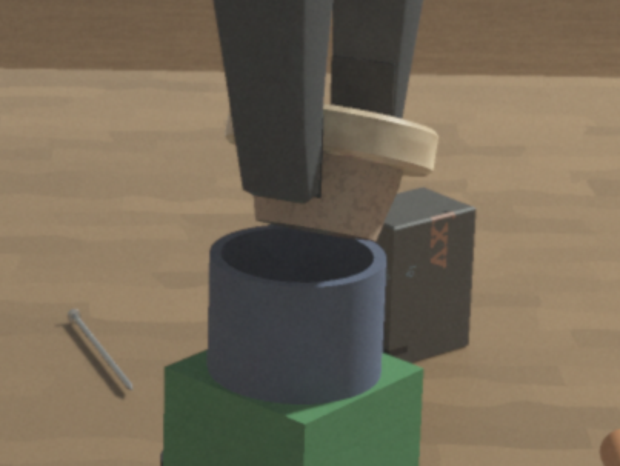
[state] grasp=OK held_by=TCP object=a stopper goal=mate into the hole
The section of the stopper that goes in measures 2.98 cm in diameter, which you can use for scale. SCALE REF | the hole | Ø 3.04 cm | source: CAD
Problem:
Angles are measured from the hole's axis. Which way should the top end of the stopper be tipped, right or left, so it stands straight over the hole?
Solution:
It should be tipped left.
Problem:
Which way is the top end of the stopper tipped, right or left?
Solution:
It's tipped right.
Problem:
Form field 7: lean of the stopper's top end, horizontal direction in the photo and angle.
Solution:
Right, 8°
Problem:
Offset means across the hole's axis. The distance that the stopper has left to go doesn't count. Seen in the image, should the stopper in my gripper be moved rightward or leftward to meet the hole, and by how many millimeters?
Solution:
Leftward, 3 mm
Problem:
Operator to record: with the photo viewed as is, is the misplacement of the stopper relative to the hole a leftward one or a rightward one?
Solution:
Rightward
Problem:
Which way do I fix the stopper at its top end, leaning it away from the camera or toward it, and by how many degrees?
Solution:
Toward the camera, 22°
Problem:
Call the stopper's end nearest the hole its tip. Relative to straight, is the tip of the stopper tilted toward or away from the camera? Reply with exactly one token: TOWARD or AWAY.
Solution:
TOWARD
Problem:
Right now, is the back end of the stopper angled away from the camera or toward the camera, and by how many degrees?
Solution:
Away from the camera, 22 degrees
